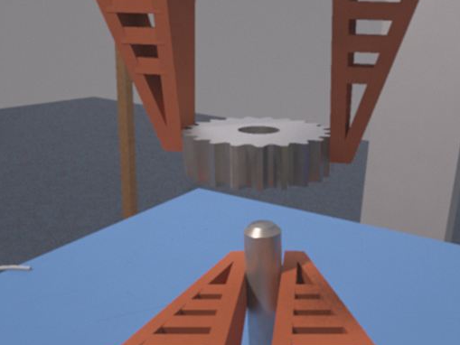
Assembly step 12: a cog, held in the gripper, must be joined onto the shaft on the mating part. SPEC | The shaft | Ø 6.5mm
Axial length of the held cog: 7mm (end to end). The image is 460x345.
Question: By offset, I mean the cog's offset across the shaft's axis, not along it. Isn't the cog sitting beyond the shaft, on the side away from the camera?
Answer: Yes
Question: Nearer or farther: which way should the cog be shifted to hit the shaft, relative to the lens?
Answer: Nearer
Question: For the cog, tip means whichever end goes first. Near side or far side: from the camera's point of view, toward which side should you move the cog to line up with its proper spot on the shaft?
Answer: Near side
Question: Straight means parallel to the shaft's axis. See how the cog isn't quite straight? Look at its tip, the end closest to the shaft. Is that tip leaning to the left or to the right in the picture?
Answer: Left
